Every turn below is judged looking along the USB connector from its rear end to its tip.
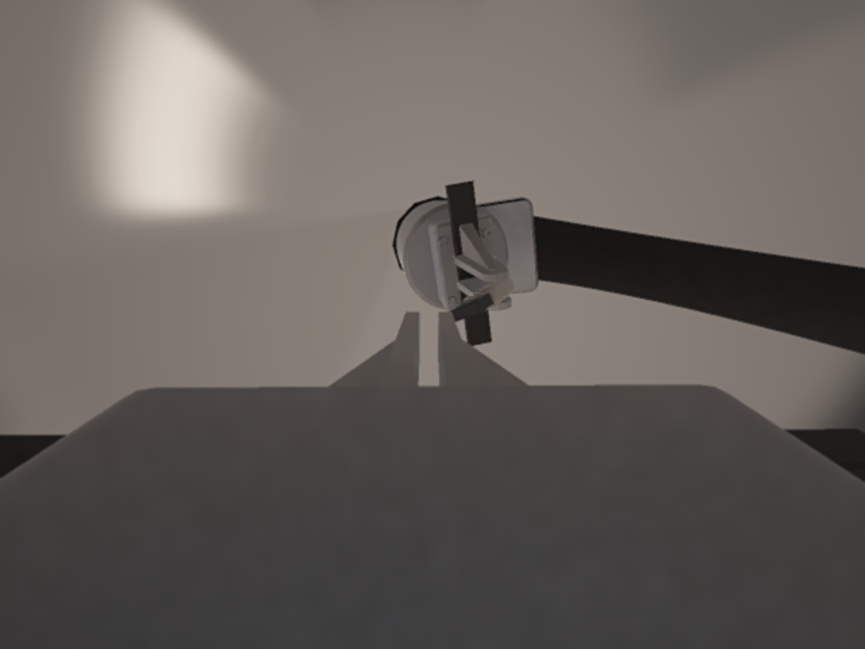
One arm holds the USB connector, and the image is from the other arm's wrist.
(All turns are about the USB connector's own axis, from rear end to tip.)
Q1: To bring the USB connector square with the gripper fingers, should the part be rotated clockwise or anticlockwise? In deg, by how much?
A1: 20° anticlockwise

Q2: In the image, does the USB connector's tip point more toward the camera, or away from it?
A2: toward

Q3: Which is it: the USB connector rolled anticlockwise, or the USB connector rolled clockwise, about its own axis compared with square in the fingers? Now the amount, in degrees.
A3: 20° clockwise
